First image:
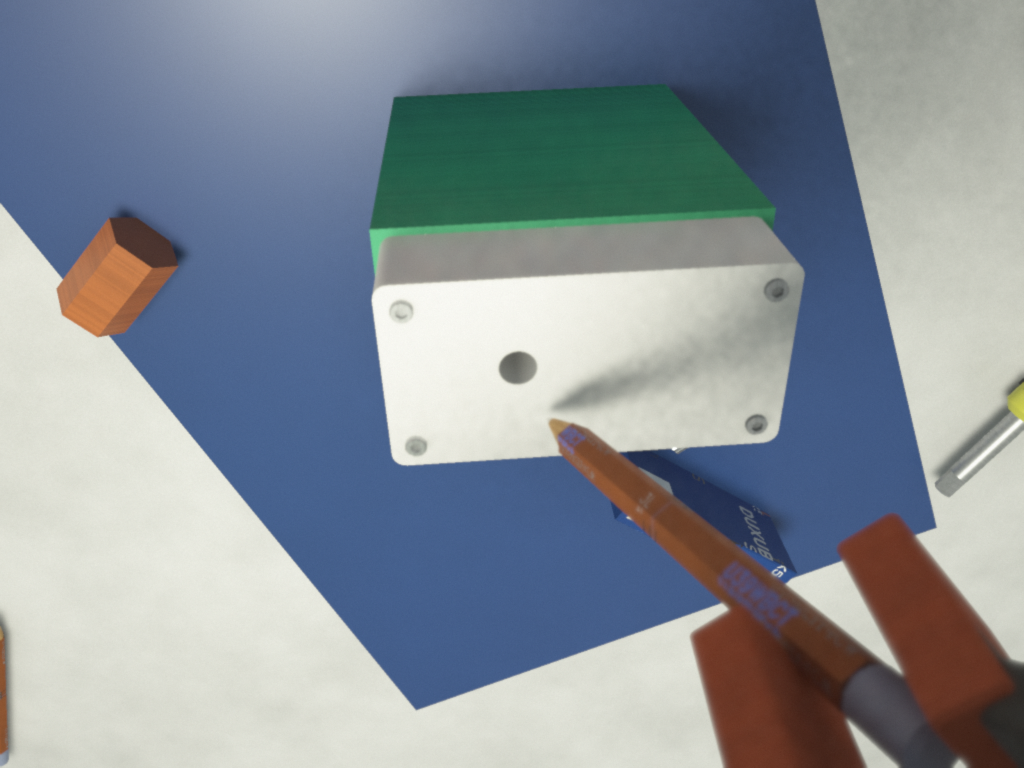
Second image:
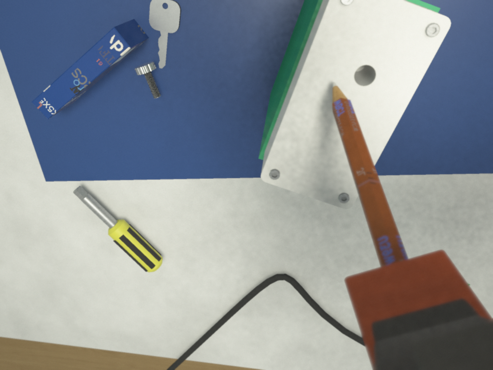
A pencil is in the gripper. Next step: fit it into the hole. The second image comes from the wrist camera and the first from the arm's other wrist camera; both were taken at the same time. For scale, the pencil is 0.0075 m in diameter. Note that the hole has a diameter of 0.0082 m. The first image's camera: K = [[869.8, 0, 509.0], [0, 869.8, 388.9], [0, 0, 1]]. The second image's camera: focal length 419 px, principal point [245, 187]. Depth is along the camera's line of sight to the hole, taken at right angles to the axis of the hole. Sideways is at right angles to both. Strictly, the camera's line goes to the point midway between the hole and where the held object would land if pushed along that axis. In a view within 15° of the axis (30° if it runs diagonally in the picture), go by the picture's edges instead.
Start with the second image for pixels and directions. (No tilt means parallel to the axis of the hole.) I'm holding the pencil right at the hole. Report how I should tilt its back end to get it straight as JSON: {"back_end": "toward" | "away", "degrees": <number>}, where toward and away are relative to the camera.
{"back_end": "toward", "degrees": 21}
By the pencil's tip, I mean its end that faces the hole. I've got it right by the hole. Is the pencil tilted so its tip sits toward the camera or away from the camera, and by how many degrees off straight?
Tip toward the camera, 21°
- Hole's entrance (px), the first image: [518, 368]
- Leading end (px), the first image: [547, 418]
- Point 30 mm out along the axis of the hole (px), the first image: [530, 454]
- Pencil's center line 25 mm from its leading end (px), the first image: [595, 459]
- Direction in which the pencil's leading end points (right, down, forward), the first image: [-0.32, -0.27, 0.91]
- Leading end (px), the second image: [333, 82]
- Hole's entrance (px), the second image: [365, 75]
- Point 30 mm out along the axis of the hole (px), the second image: [378, 99]
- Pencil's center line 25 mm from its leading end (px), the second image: [347, 125]
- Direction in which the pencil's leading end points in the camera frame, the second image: [-0.06, -0.75, 0.66]
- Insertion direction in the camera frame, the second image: [0.11, -0.48, 0.87]
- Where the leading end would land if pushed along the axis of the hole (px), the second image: [332, 80]
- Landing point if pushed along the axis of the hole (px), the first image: [545, 409]
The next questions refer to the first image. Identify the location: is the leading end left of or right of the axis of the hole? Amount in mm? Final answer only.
4.4 mm right
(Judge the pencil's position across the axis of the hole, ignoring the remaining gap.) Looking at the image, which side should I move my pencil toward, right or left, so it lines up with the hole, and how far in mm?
Left, 4.4 mm
